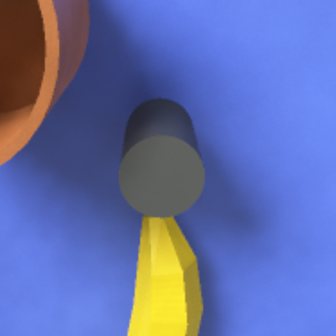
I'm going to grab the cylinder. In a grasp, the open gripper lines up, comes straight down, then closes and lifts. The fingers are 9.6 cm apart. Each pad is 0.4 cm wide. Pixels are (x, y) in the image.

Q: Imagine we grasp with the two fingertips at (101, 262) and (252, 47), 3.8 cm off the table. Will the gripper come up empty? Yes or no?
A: No
